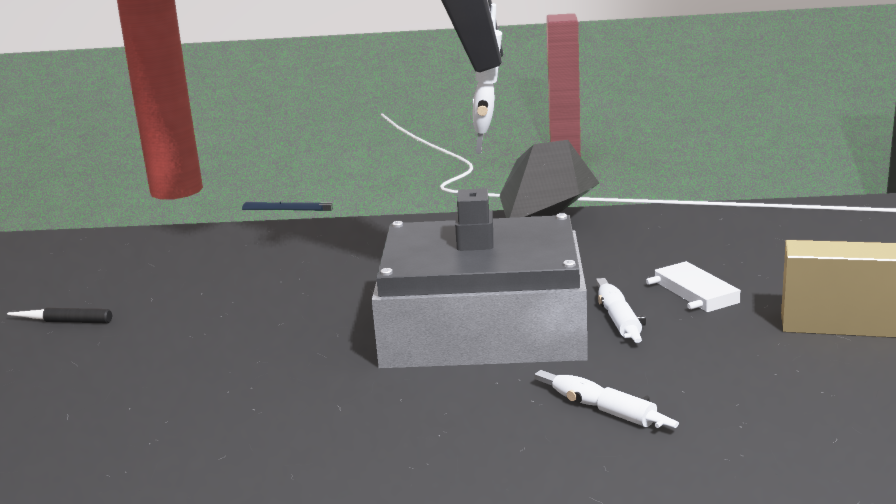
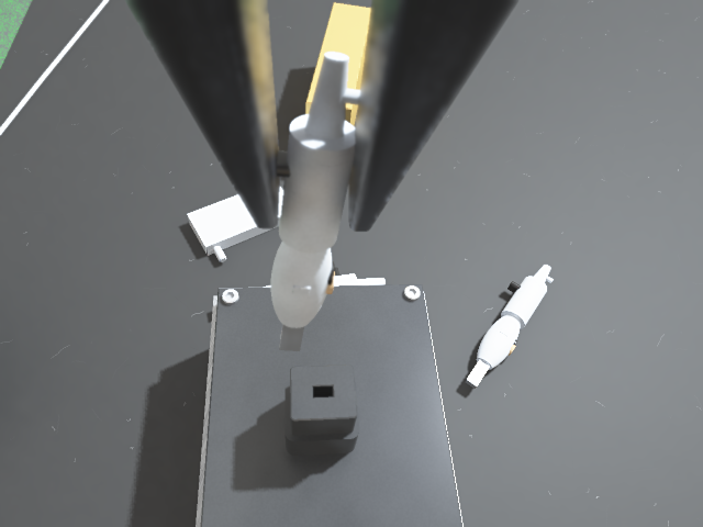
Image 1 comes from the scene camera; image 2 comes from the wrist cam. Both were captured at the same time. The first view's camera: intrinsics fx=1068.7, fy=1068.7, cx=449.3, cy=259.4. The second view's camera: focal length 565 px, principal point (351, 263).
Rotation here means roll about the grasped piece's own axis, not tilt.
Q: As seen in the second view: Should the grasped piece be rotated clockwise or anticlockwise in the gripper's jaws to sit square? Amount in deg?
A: 0.5 deg clockwise

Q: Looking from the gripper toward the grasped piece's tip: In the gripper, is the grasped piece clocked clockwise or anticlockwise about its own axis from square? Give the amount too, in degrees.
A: 0.5 deg anticlockwise
